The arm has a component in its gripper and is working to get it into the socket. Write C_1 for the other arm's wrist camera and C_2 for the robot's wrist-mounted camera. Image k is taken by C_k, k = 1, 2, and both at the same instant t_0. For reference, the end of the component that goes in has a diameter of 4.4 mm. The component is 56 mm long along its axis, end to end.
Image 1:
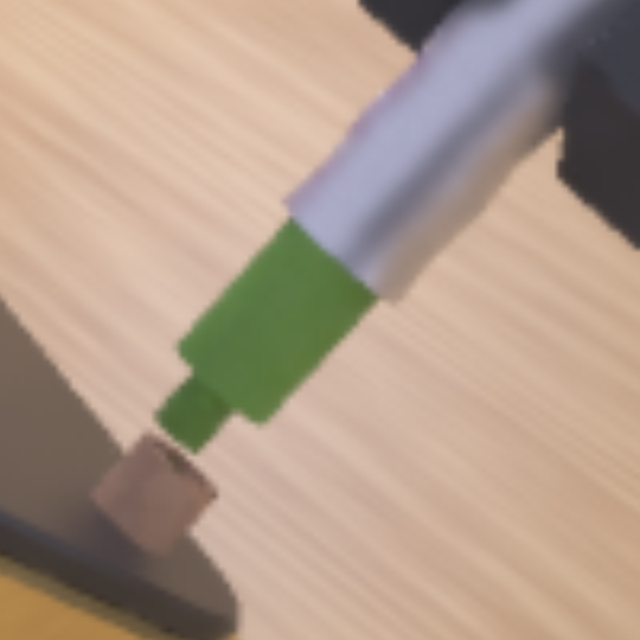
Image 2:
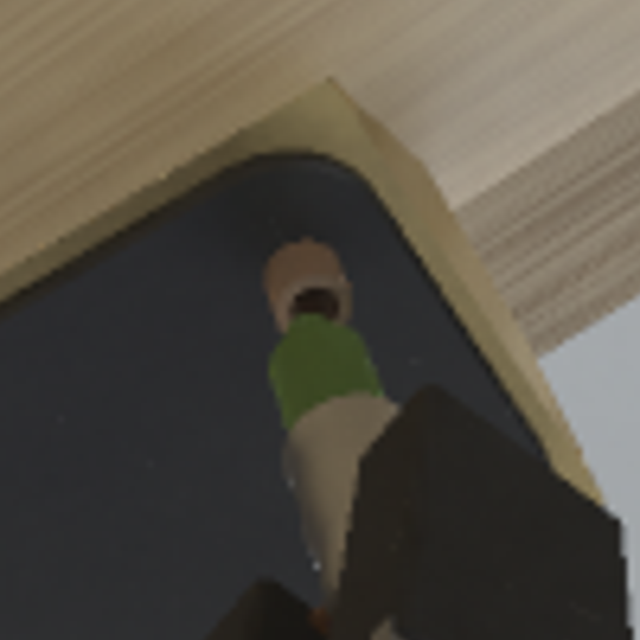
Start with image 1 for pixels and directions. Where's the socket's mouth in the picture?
(181, 464)
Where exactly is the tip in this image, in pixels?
(175, 434)
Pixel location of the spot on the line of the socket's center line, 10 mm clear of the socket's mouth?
(273, 362)
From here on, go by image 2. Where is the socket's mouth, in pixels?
(314, 309)
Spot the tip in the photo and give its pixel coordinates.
(308, 333)
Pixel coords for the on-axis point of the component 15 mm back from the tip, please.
(342, 431)
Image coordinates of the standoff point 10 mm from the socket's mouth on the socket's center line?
(336, 372)
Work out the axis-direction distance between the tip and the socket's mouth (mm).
1.3 mm
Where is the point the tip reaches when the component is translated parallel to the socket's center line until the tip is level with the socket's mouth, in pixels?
(305, 325)
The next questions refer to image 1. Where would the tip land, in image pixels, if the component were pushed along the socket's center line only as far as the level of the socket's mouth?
(163, 447)
